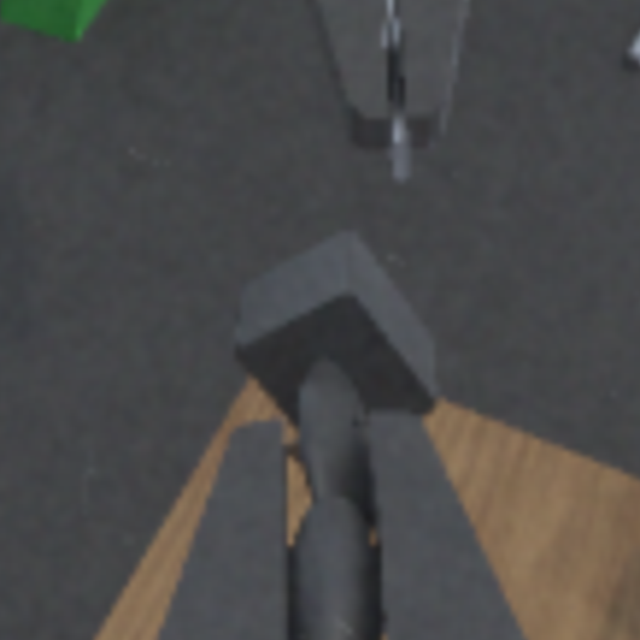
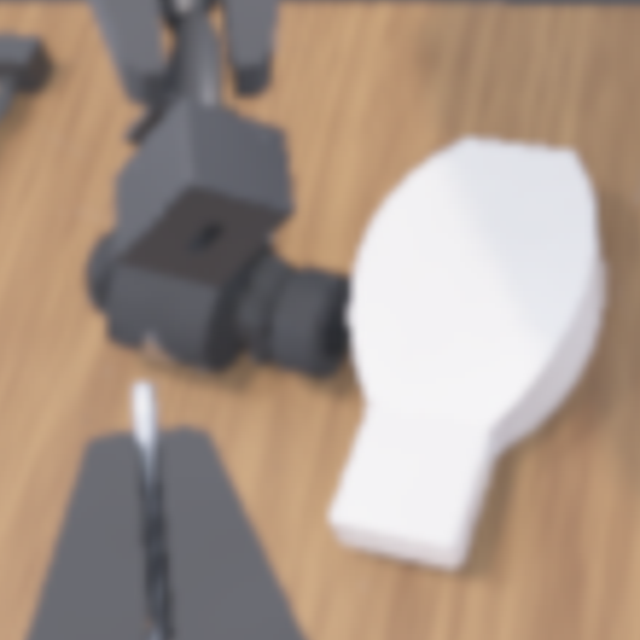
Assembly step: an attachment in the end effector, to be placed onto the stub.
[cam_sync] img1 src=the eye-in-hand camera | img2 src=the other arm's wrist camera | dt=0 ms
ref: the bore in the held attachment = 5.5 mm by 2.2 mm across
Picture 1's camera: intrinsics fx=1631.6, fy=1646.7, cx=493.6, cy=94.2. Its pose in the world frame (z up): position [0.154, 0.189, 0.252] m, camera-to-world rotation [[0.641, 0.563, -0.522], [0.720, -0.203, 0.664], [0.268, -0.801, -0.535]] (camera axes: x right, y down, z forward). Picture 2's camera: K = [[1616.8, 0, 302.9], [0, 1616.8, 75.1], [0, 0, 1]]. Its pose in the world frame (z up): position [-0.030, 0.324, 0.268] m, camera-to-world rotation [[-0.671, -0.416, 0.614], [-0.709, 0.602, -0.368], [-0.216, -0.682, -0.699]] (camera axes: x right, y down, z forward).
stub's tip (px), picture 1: (400, 160)
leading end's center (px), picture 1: (338, 313)
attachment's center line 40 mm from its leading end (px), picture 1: (334, 620)
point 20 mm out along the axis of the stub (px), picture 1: (409, 266)
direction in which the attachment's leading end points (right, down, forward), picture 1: [-0.07, -0.47, 0.88]
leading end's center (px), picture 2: (204, 238)
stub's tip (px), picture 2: (145, 396)
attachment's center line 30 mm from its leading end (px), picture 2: (188, 17)
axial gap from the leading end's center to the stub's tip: 20 mm
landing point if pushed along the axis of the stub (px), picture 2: (222, 416)
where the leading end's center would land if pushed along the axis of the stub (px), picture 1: (336, 203)
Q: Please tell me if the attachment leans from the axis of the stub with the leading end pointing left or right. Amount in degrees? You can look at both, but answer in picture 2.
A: left, 1°
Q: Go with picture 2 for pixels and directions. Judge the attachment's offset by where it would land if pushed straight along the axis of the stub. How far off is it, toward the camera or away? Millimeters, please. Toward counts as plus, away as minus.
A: -5 mm
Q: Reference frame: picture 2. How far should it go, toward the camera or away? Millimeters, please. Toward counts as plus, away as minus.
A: +5 mm
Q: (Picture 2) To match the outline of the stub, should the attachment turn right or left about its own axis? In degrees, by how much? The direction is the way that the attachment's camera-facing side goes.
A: left, 31°
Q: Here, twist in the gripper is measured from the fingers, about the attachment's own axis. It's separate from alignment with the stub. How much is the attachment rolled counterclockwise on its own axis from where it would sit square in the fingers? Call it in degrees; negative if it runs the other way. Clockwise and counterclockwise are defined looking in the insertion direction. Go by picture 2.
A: +30
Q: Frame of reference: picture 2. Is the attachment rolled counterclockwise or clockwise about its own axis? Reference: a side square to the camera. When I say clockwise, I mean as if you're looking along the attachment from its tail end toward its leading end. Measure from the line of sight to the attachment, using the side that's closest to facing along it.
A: counterclockwise
